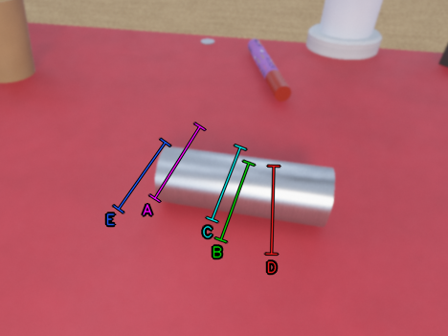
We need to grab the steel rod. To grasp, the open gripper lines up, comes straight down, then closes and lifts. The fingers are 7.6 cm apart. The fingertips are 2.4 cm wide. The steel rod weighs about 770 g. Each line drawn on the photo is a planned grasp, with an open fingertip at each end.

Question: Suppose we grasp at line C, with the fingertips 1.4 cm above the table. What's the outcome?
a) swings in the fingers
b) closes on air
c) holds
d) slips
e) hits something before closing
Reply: c
